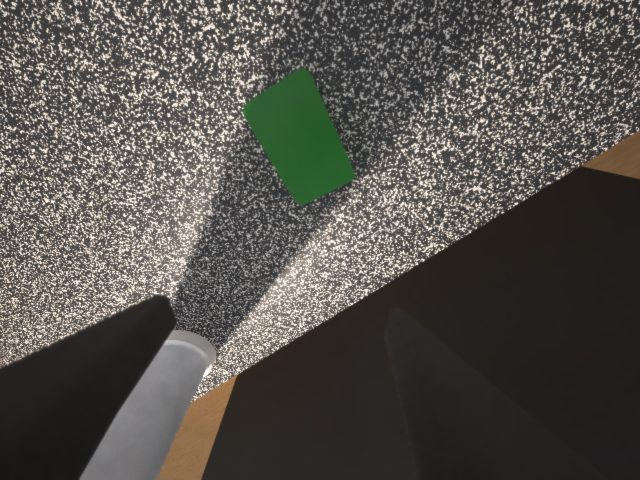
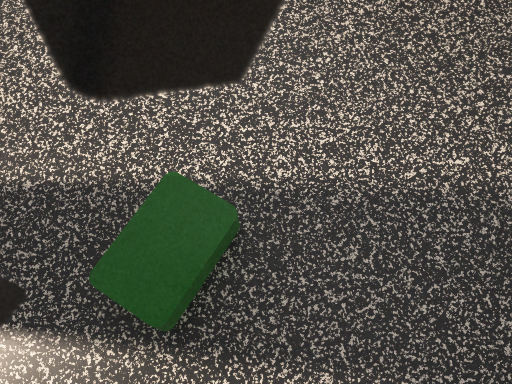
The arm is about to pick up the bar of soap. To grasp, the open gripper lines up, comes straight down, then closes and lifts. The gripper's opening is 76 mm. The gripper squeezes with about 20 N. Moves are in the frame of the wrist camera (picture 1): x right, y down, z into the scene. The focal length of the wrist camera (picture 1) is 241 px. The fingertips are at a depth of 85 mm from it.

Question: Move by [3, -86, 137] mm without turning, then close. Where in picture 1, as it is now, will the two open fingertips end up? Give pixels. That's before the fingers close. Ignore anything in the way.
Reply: [266, 173] and [348, 178]

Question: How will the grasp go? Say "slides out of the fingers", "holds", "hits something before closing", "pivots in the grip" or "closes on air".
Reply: hits something before closing

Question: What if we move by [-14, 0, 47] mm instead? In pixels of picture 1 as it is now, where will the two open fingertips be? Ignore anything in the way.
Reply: [200, 284] and [337, 292]

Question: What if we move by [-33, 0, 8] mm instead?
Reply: [99, 304] and [295, 315]
